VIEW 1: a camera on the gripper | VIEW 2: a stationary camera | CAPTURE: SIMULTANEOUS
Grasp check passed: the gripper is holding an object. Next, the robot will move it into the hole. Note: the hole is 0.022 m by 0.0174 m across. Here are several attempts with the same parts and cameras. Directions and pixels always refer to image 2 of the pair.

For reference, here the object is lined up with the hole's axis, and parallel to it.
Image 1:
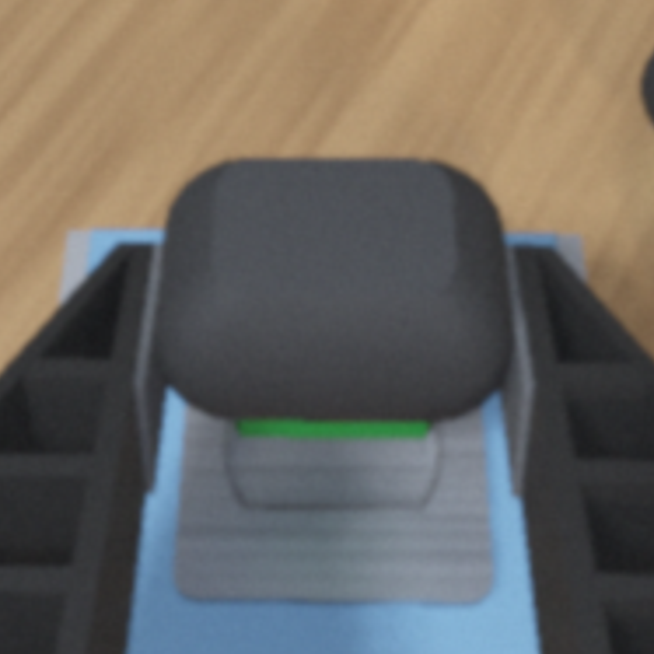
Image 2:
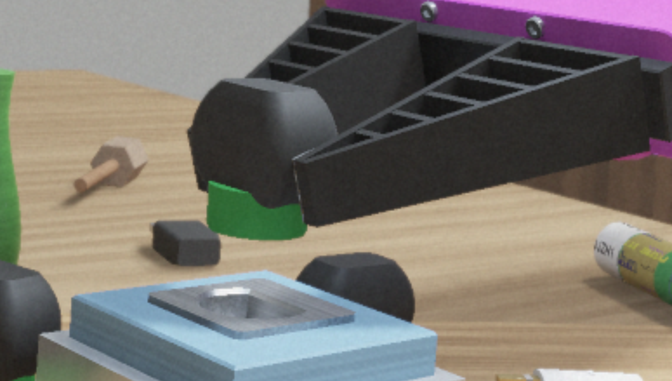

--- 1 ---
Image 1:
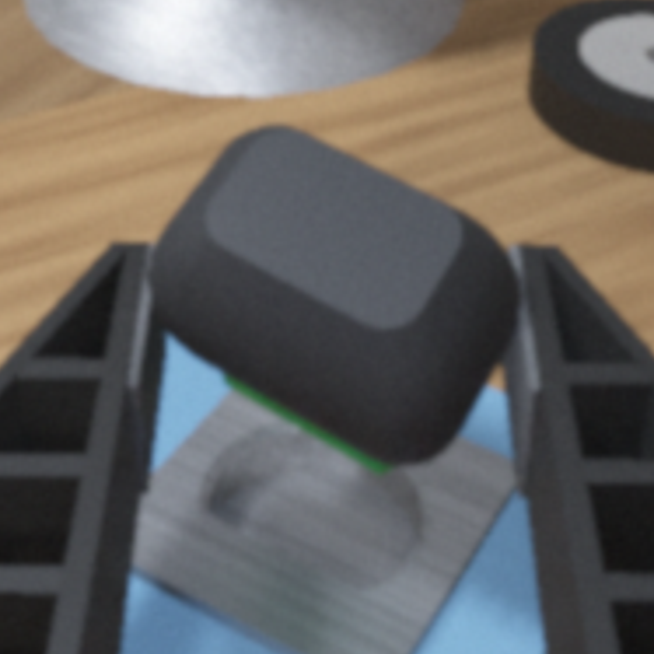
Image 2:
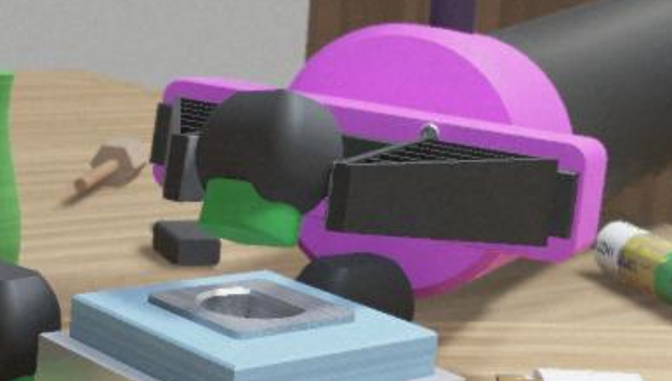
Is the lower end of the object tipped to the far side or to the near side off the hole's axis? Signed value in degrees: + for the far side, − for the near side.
-21.4
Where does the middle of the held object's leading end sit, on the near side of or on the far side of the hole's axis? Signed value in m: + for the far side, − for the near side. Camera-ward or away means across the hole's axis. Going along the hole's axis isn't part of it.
-0.0018
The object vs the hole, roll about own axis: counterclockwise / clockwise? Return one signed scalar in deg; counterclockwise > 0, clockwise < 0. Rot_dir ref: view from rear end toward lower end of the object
-0.5
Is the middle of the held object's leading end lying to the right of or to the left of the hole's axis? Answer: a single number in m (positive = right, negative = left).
-0.0020

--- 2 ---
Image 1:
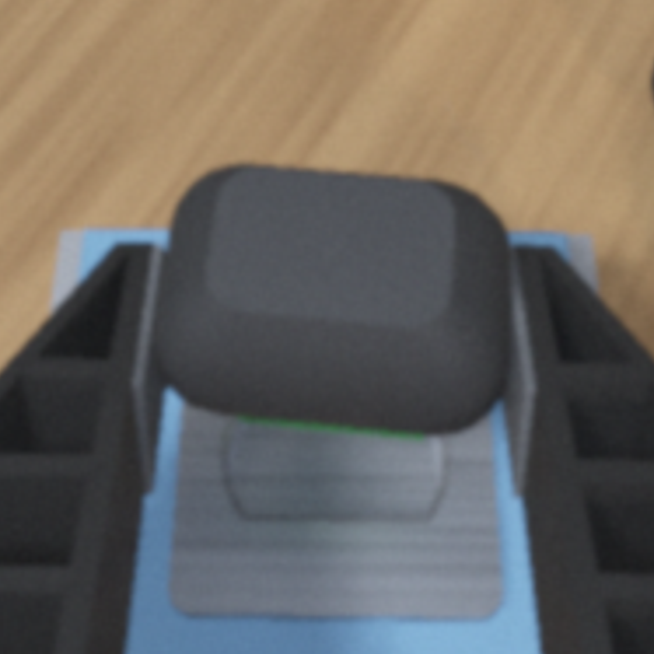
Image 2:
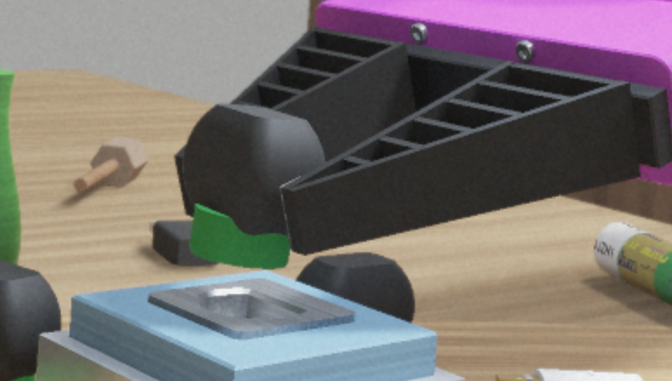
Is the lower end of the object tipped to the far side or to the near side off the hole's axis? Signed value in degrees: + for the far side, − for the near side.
-2.5
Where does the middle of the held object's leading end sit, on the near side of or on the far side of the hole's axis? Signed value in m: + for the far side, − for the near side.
-0.0025
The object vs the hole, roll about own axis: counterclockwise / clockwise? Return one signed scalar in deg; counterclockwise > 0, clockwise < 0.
-5.6
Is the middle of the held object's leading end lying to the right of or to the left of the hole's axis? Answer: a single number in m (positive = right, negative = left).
-0.0032

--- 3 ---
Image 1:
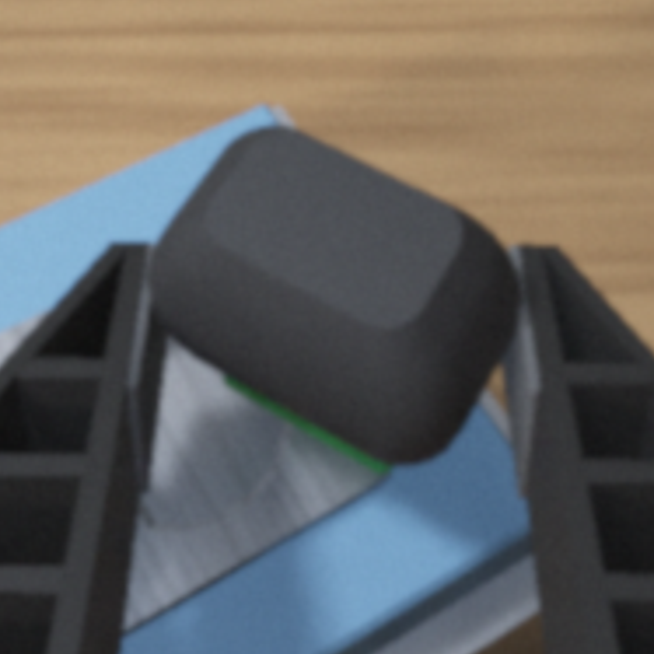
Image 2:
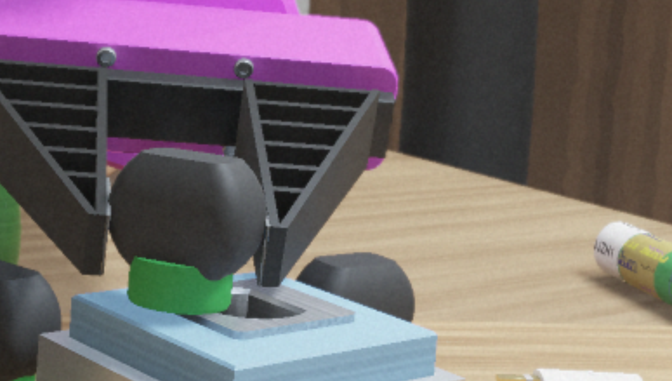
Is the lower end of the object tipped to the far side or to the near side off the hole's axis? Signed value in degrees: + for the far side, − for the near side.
-2.2
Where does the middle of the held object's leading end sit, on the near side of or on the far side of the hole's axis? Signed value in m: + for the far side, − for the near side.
-0.0050
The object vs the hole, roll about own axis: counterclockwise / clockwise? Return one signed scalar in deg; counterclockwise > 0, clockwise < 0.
28.2
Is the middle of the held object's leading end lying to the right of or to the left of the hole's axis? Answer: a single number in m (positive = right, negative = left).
-0.0153

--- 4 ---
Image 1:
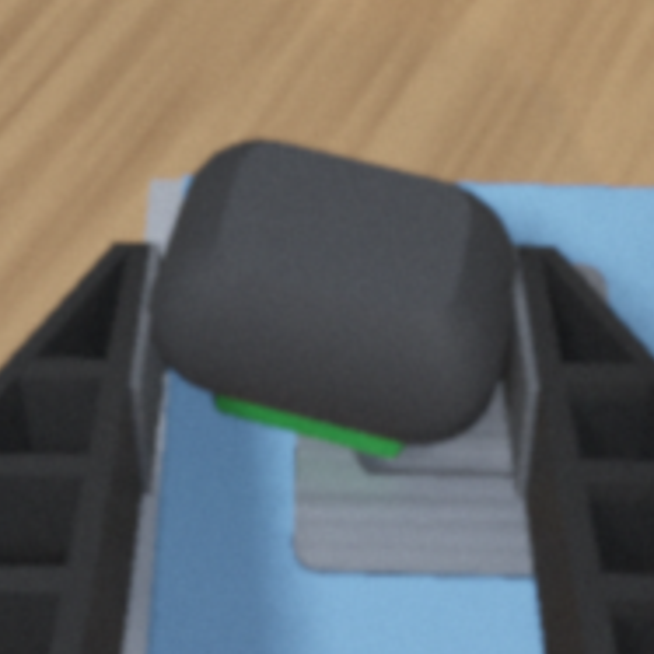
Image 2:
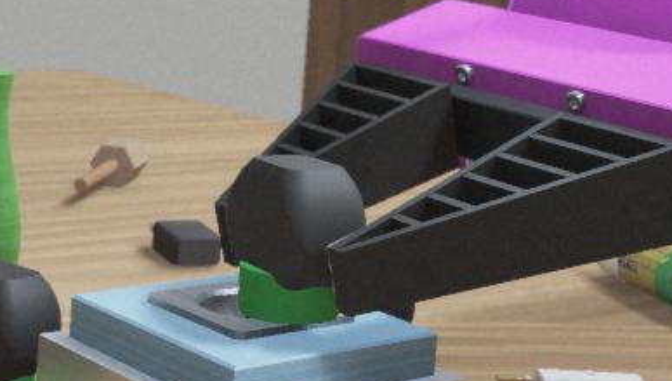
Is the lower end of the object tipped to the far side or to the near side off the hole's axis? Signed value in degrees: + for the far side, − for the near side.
-1.7
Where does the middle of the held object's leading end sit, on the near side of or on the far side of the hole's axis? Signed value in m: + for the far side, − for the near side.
-0.0116
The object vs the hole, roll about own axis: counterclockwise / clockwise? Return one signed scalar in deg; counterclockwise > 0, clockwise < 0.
-12.9
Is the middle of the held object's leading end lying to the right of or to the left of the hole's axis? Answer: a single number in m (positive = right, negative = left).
0.0082

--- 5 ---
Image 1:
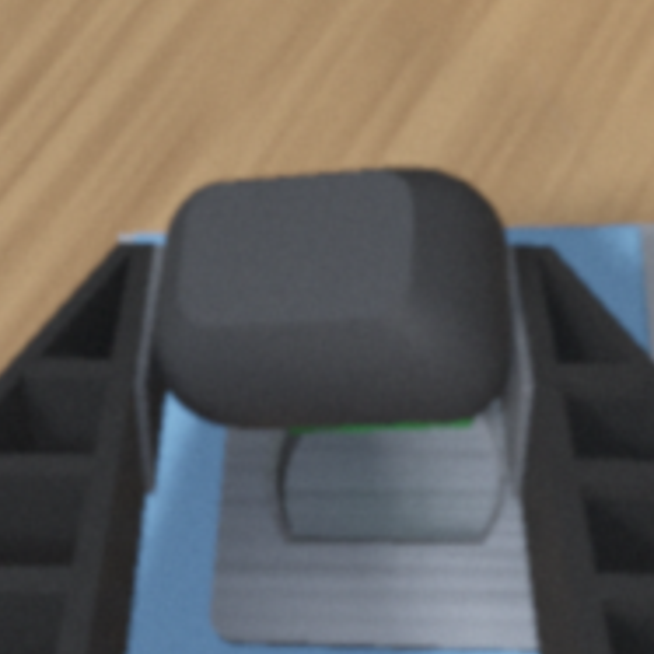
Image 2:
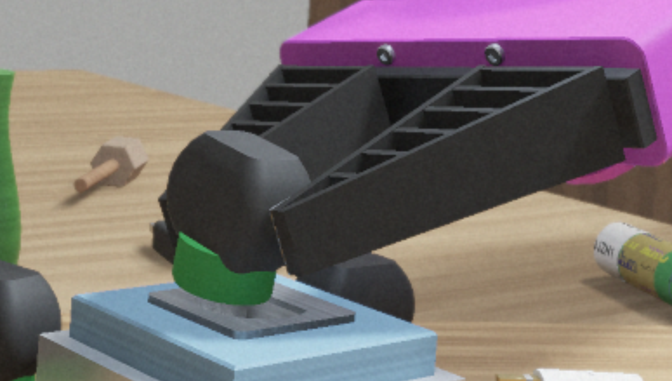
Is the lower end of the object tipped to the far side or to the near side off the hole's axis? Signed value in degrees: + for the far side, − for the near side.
4.5
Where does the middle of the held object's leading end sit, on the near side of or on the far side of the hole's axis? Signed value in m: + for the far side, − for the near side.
-0.0050
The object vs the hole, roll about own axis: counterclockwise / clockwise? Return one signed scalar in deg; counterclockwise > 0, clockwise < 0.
-0.7
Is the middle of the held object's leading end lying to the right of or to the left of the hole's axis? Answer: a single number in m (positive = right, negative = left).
-0.0064
